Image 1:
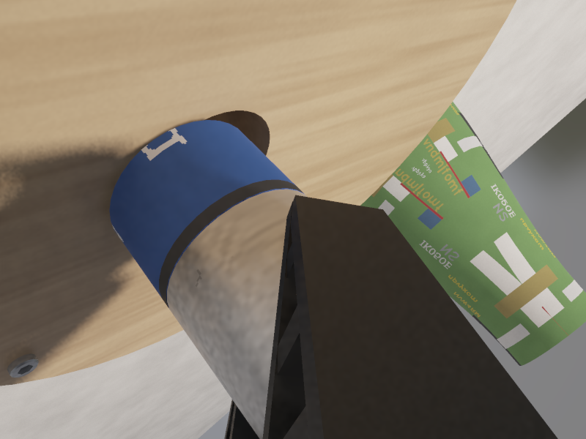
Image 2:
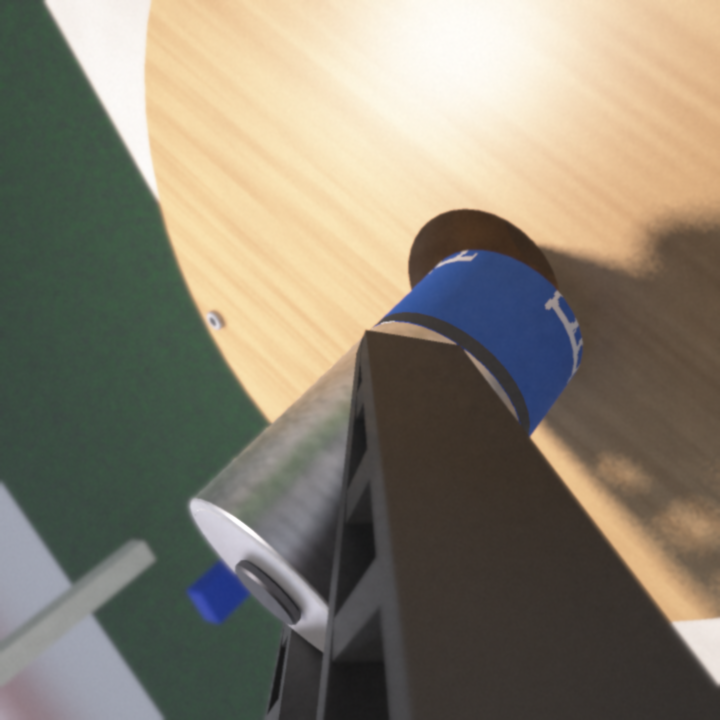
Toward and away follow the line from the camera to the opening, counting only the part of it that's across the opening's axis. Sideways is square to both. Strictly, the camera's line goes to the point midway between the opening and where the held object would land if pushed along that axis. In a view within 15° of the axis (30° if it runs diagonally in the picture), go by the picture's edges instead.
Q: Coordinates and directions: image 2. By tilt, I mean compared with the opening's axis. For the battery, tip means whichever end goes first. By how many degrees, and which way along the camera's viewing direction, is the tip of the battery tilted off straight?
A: 7° toward the camera
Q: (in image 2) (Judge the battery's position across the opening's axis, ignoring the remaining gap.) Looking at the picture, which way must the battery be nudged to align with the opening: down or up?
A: Up
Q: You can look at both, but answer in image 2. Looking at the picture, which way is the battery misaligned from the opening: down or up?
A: Down
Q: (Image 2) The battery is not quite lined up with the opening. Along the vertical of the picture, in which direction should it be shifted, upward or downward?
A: Upward
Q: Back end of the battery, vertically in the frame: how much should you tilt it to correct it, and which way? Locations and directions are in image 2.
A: 4°, up
